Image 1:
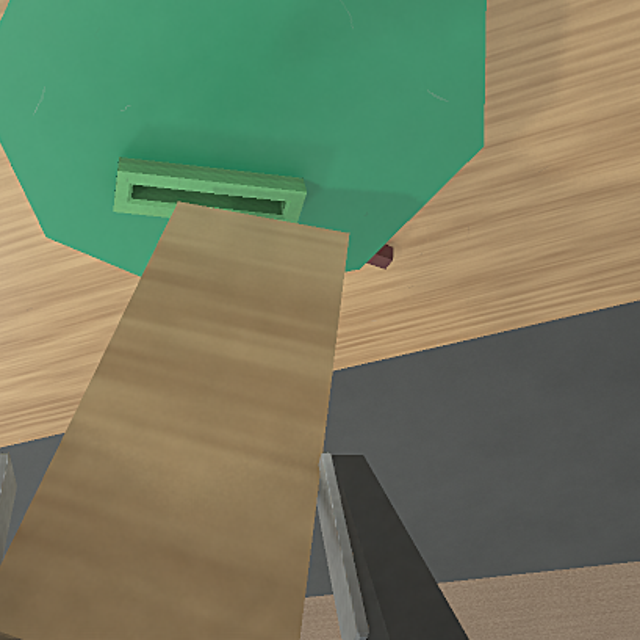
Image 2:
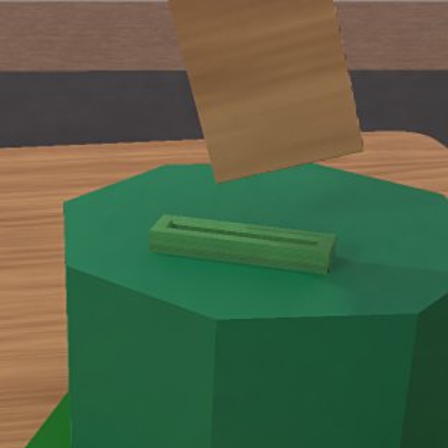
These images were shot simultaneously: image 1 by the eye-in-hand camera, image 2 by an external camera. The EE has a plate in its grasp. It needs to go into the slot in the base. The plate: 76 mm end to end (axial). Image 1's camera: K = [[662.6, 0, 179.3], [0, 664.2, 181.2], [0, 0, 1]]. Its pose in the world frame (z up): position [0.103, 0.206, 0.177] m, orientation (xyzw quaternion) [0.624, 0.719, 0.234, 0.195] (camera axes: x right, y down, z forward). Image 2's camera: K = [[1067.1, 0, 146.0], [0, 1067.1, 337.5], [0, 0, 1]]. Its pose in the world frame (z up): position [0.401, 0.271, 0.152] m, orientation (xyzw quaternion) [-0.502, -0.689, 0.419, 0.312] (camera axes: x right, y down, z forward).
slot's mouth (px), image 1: (209, 202)
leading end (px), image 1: (260, 223)
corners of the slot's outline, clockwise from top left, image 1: (132, 186), (287, 203), (282, 217), (130, 200)
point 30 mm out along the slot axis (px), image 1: (217, 307)
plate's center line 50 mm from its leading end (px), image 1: (190, 455)
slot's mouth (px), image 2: (242, 232)
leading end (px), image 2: (289, 165)
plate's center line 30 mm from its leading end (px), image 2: (257, 28)
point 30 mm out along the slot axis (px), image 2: (250, 96)
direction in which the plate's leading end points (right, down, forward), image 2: [0.27, 0.88, 0.38]
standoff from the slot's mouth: 14 mm
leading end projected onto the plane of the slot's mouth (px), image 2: (284, 226)
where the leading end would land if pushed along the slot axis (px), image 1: (253, 180)
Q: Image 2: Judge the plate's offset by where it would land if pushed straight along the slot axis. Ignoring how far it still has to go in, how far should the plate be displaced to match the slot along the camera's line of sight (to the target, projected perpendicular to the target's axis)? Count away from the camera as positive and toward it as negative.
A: -5 mm
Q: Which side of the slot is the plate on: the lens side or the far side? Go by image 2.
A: the far side
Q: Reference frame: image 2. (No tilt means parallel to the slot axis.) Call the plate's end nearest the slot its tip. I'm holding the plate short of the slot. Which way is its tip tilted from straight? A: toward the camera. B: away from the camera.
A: A
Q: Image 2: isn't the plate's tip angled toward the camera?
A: yes
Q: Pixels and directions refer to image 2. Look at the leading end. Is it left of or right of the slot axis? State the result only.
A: right
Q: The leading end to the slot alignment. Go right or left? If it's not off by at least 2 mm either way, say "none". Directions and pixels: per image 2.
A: left
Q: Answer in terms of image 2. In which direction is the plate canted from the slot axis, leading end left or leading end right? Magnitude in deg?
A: right, 17°
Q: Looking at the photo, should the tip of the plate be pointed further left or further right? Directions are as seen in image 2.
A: It should be pointed further left.
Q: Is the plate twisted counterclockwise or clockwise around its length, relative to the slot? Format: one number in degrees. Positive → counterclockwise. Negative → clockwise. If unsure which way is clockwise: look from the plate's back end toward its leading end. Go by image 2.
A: 7
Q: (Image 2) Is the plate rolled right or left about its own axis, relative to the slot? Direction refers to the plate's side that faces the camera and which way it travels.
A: right
